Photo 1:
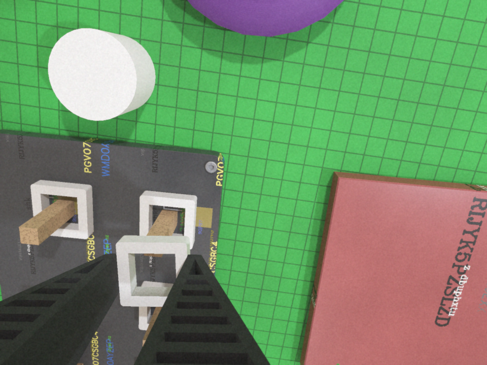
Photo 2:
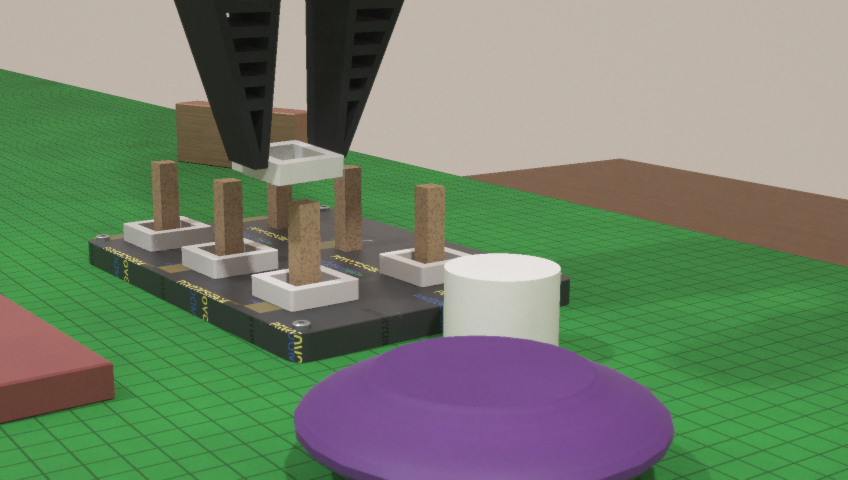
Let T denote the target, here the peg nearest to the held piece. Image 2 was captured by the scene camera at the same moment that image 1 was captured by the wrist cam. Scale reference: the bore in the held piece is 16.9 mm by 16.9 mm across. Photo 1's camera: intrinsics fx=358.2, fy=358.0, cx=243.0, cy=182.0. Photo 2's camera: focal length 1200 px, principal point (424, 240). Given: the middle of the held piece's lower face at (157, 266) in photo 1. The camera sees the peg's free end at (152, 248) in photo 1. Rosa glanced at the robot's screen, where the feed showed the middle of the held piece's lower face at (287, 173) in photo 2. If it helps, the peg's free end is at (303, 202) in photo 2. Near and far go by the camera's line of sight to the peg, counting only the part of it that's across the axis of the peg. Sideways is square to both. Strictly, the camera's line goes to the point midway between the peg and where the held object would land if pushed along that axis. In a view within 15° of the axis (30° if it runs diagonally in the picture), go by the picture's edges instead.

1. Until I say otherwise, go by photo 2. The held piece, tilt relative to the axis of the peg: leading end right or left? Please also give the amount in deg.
Left, 2.9 degrees

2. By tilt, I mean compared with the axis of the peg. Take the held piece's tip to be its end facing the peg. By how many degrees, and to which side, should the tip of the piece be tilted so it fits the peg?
2.9° to the right

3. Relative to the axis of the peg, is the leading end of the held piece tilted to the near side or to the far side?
Far side

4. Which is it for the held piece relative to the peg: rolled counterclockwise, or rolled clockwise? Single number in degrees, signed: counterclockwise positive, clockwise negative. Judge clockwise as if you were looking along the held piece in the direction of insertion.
+5.5

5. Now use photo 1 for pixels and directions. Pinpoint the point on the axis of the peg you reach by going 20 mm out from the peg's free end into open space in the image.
(137, 276)

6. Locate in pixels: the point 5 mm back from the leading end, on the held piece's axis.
(154, 272)

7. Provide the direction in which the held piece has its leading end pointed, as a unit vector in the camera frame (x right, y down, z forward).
[0.02, -0.22, 0.97]

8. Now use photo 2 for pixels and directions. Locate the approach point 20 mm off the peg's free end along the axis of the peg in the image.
(302, 138)

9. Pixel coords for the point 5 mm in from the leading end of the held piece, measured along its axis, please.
(287, 157)

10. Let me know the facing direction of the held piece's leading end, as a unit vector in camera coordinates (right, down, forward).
[-0.06, 0.96, 0.29]

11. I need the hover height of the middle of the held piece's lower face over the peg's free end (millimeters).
9.3 mm

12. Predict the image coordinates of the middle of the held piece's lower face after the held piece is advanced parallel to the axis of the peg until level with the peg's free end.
(287, 202)

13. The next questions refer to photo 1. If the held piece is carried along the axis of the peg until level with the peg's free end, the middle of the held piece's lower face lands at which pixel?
(163, 254)

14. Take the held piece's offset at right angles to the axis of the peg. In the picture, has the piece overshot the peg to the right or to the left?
It has overshot to the right.
